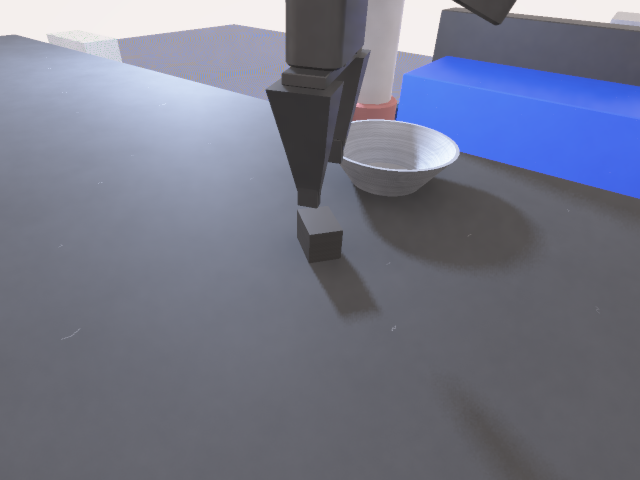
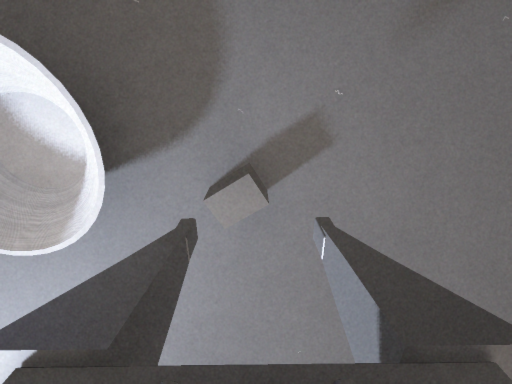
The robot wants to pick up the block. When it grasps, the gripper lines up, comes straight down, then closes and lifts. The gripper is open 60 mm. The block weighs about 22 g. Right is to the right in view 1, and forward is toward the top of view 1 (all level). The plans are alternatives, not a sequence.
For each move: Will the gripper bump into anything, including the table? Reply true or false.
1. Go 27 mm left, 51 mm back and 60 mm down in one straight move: true
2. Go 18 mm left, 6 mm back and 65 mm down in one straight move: true
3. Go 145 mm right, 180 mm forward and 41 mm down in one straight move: true
